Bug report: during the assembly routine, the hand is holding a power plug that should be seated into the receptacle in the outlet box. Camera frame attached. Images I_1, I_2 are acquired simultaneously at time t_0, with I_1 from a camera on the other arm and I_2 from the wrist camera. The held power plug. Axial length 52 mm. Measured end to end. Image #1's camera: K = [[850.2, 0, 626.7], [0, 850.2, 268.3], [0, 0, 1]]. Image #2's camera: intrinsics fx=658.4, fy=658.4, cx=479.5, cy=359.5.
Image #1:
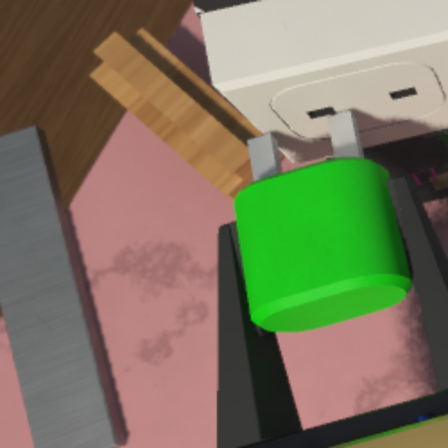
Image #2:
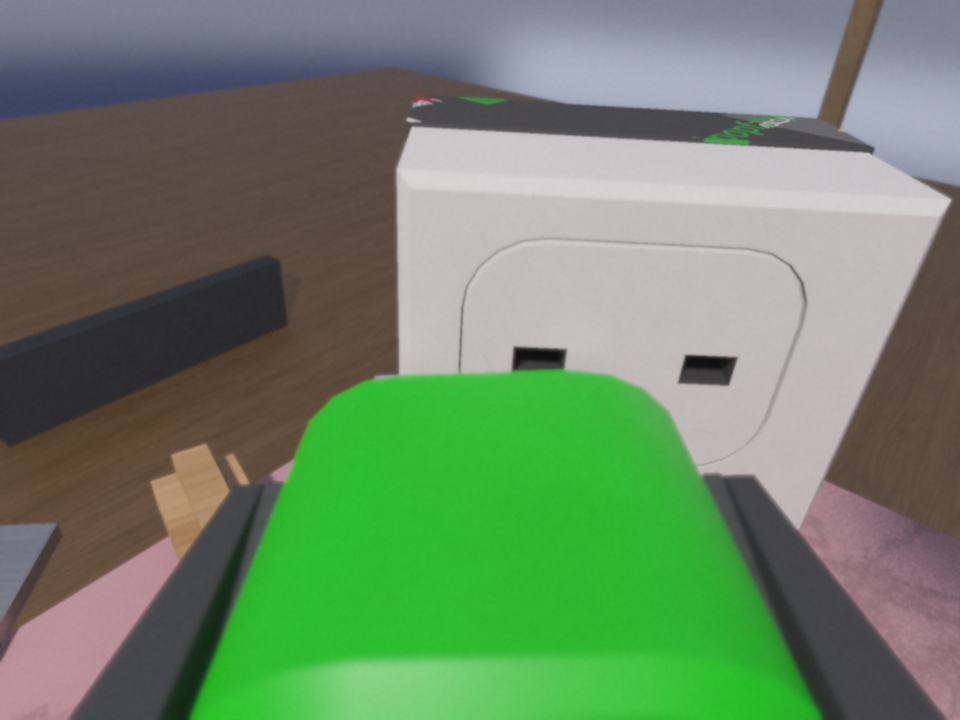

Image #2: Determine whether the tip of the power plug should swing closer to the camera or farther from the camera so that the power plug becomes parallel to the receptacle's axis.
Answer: Closer
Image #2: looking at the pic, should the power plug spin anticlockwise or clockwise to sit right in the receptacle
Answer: clockwise
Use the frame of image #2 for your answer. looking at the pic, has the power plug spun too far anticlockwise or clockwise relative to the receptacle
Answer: anticlockwise
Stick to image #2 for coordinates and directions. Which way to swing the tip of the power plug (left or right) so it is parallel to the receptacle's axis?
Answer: Right
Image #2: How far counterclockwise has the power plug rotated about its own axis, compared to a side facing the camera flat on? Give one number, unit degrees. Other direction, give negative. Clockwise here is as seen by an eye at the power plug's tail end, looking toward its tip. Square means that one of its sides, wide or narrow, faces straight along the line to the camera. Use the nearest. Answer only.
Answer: -1
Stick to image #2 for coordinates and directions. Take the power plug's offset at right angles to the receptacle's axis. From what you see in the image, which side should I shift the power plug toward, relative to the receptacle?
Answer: The right
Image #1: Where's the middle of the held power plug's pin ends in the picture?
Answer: (301, 127)
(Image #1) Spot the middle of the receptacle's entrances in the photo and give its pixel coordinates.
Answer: (362, 103)
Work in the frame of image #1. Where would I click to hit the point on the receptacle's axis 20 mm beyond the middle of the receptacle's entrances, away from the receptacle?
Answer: (377, 172)
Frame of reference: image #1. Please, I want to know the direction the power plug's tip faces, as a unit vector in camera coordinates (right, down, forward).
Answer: [-0.27, -0.92, 0.29]
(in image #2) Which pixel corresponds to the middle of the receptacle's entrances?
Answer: (623, 366)
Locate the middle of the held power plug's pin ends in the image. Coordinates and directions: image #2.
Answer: (487, 384)
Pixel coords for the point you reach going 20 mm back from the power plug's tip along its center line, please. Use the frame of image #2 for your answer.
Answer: (490, 482)
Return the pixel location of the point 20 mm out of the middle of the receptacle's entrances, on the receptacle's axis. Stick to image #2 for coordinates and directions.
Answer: (658, 472)
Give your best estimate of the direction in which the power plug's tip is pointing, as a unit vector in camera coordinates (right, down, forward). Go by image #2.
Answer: [-0.01, -0.47, 0.88]
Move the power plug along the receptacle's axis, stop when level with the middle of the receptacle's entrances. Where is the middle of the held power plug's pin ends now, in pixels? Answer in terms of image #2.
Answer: (486, 378)
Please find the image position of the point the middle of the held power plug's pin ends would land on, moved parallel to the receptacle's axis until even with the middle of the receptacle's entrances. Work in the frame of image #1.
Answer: (300, 122)
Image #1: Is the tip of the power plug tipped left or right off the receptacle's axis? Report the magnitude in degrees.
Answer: 1° right
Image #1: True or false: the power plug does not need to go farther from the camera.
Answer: True
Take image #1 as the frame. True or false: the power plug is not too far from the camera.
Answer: False
